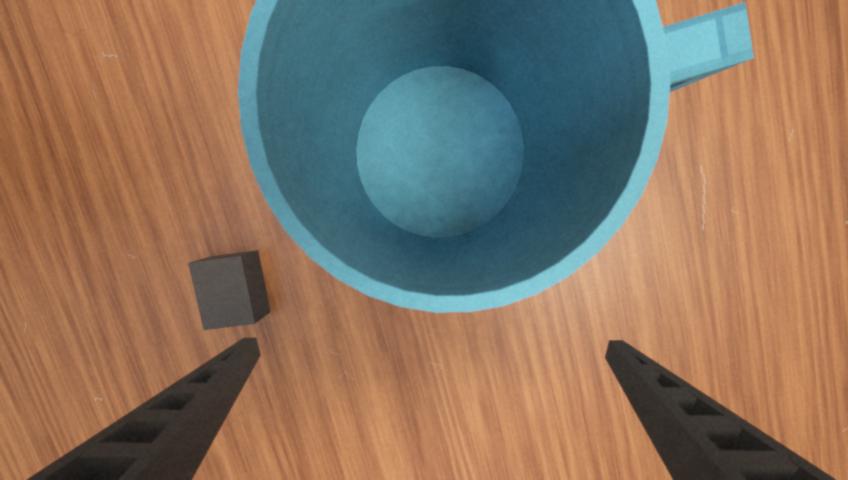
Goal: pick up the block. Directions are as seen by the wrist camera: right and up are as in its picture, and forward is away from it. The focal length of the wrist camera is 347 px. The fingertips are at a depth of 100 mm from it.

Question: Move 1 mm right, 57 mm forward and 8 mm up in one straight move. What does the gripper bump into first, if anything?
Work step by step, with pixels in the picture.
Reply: Path of the gripper's tip: (431, 347) to (431, 290)
Height above the table: 69 mm to 12 mm
Nothing is in the way.
Answer: Nothing
